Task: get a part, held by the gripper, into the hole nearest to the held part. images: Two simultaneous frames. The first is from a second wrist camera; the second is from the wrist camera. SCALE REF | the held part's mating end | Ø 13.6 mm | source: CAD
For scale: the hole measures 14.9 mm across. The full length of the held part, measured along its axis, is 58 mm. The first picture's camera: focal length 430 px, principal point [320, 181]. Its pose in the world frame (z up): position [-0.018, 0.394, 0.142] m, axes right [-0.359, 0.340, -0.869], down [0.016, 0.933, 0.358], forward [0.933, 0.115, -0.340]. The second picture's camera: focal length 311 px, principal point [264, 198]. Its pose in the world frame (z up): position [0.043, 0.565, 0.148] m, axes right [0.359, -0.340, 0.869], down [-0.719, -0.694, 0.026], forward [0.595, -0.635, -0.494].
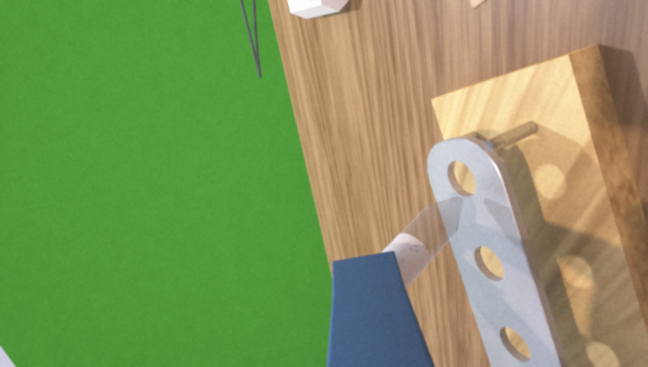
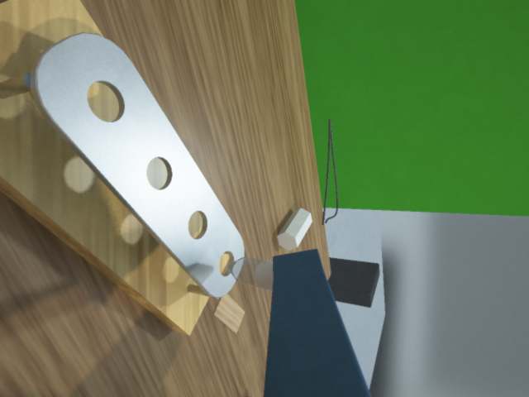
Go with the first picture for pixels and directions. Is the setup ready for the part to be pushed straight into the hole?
No. Tilt the part's rear end 16° up in the image and 5° away from the camera, pivoting on its leading end. Move the part 6.6 mm up in the image and 3.1 mm away from the camera. Then push it straight in.
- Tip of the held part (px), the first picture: [459, 199]
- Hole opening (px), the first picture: [460, 179]
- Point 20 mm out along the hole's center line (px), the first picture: [419, 198]
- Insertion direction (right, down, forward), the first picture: [0.87, -0.36, 0.34]
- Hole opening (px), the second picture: [226, 263]
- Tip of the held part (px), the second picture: [229, 267]
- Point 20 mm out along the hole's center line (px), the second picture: [256, 268]
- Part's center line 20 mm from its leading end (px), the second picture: [253, 272]
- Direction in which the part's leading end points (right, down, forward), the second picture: [-0.69, 0.03, 0.72]
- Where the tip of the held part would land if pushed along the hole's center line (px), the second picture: [219, 265]
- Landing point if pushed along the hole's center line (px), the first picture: [474, 192]
